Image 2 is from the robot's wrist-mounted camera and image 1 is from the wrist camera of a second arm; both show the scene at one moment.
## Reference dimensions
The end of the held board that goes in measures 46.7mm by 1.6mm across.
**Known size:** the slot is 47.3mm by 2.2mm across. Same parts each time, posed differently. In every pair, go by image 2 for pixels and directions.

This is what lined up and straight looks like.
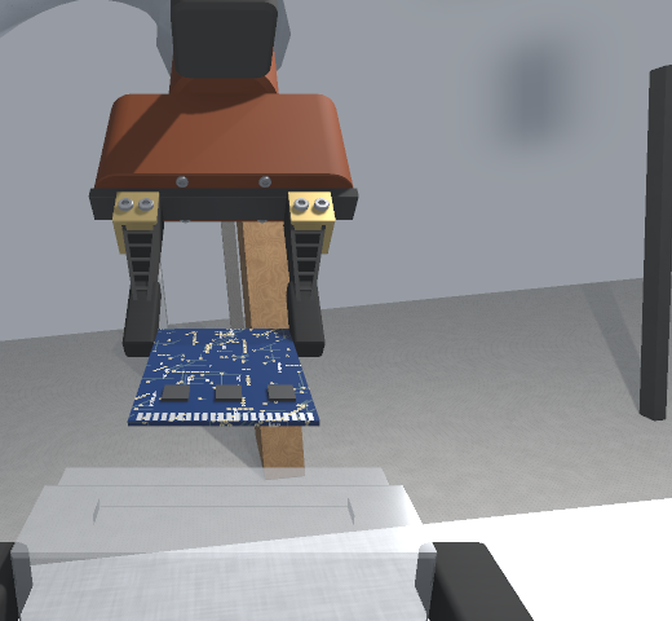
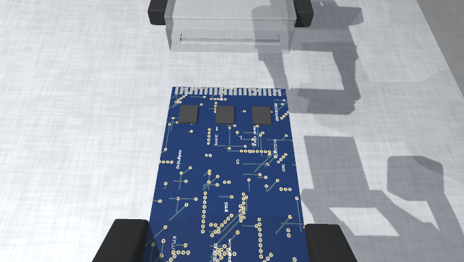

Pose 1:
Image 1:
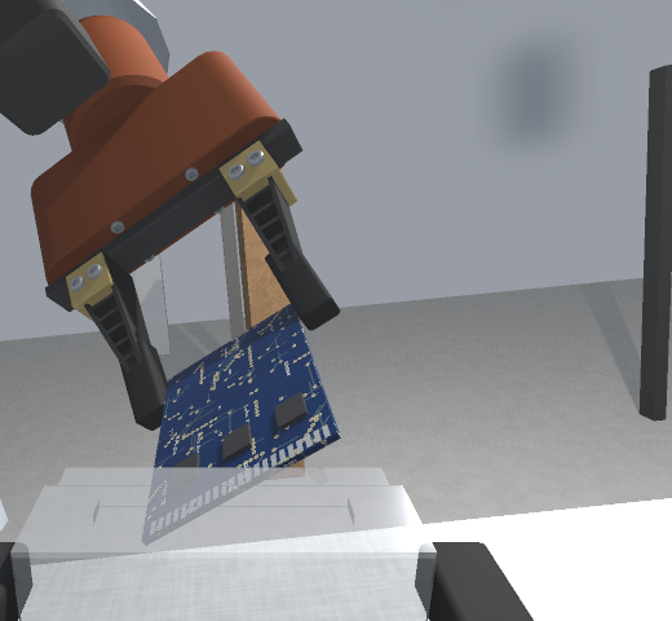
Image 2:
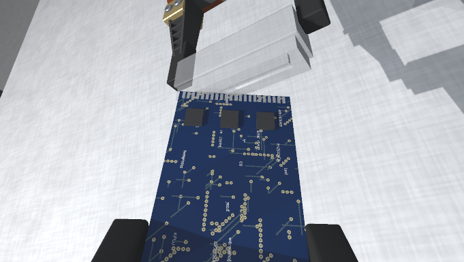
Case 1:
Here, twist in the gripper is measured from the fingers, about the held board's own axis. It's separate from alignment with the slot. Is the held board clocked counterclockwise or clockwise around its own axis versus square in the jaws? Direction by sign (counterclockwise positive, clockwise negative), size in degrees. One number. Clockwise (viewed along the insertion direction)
0
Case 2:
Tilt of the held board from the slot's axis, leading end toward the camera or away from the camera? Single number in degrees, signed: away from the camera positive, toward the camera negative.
4
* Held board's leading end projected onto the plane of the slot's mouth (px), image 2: [234, 88]

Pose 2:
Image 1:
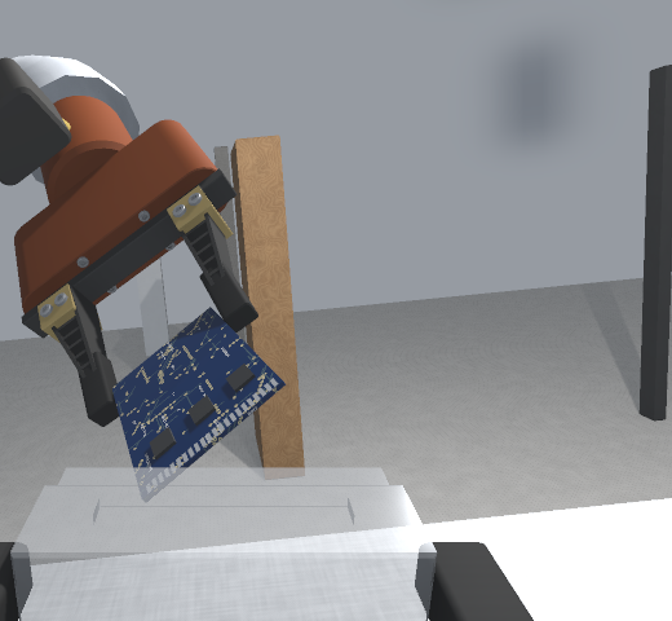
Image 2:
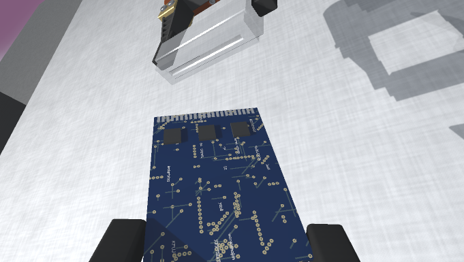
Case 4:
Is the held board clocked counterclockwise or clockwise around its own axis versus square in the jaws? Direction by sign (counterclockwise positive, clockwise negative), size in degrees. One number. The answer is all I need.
0
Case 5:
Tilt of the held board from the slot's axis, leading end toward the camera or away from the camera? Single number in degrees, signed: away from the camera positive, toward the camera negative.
13
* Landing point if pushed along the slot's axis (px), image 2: [215, 65]

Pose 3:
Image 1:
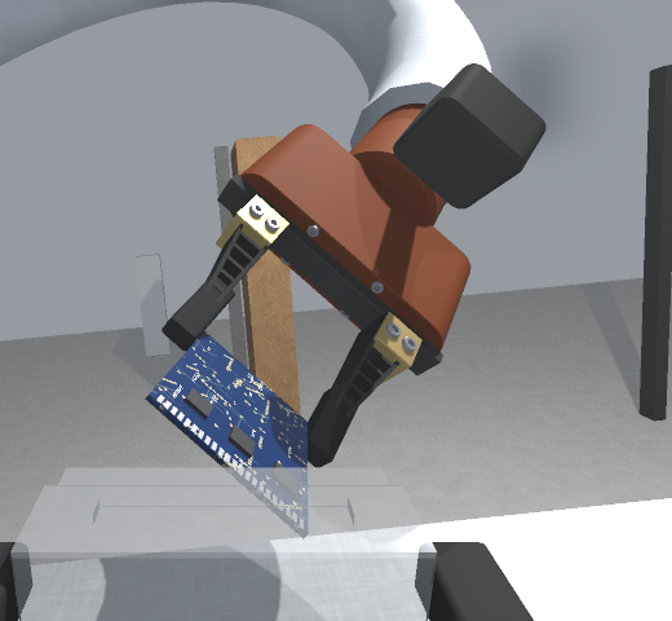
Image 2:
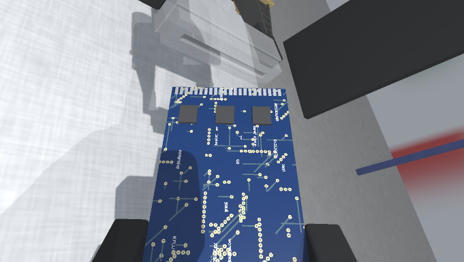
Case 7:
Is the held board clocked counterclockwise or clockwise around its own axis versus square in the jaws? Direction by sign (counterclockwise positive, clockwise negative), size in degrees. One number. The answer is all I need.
0
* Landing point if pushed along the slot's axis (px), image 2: [222, 62]

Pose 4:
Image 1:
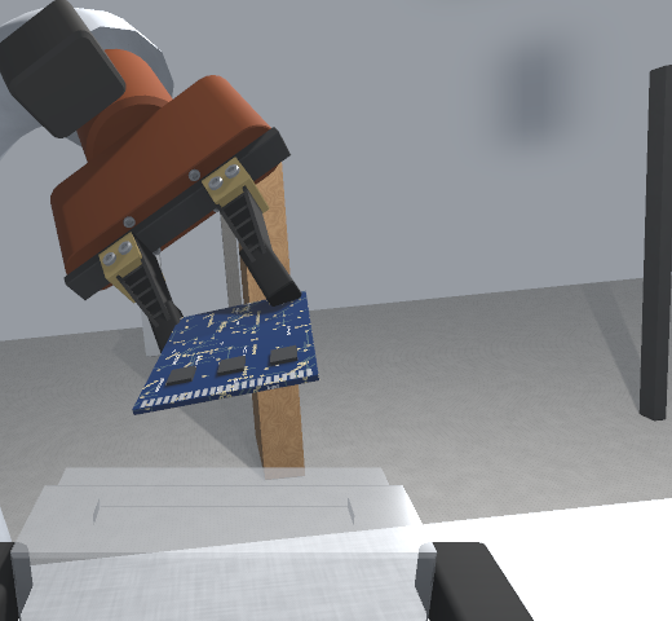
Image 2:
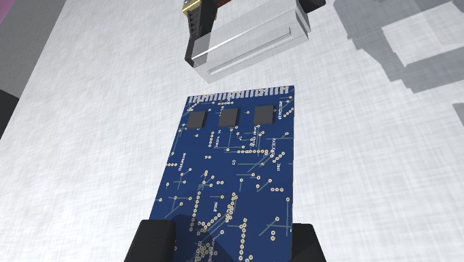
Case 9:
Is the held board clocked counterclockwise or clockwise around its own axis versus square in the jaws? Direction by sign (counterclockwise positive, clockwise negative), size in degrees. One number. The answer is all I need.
20
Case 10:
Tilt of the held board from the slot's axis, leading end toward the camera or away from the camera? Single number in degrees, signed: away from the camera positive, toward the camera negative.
-2
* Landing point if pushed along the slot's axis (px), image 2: [240, 46]

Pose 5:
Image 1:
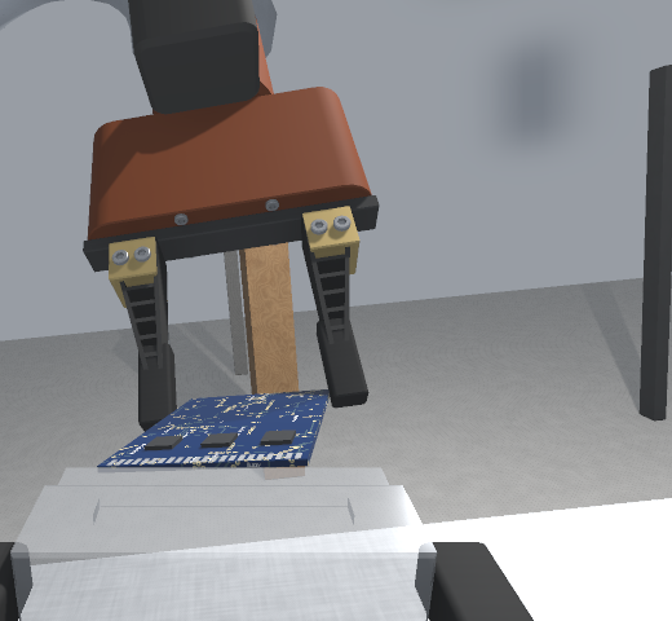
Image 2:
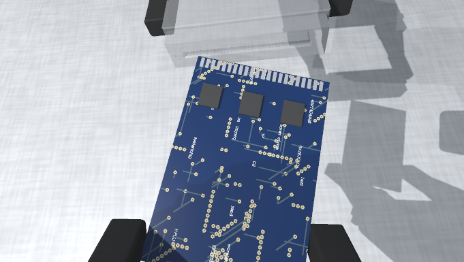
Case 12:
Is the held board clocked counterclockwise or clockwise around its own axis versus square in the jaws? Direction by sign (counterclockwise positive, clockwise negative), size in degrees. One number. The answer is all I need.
2
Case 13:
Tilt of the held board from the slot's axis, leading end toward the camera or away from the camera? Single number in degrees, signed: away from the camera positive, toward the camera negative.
-14
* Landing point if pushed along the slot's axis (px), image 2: [260, 47]
